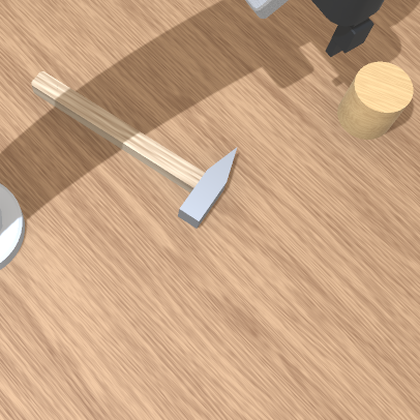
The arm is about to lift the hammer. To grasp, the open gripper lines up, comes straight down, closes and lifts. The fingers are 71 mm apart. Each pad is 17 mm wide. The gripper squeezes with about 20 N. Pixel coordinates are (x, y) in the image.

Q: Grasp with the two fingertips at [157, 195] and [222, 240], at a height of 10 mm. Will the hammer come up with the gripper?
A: Yes.
